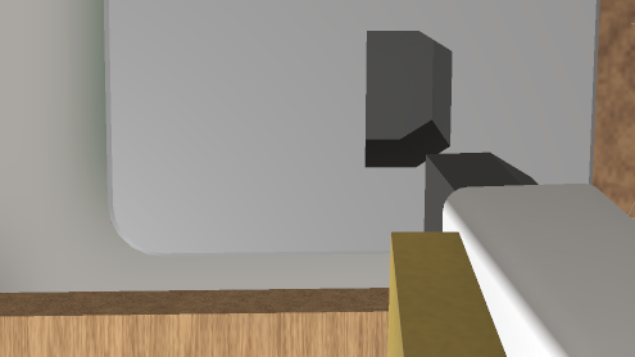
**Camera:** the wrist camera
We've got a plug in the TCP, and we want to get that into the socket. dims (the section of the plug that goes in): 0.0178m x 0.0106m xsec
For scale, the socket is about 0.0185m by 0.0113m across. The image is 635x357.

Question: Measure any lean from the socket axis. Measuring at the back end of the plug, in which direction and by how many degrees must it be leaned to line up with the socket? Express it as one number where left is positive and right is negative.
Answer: +4°

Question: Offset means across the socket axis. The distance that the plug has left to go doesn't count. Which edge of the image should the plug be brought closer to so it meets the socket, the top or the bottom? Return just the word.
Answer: top

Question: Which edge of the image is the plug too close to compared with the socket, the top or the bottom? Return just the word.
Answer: bottom
